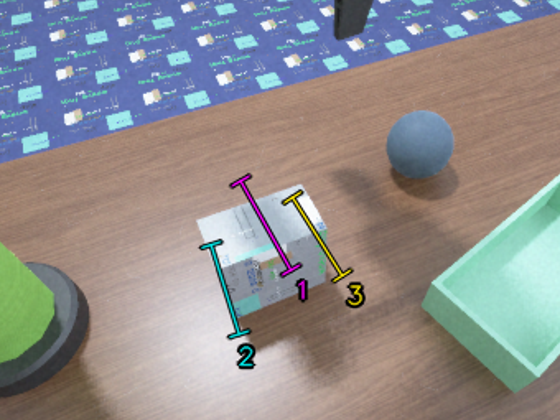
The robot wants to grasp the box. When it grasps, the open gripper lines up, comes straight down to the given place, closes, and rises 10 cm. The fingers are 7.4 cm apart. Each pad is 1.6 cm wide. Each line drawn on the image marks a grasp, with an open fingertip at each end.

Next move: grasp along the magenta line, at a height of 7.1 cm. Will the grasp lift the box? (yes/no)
no
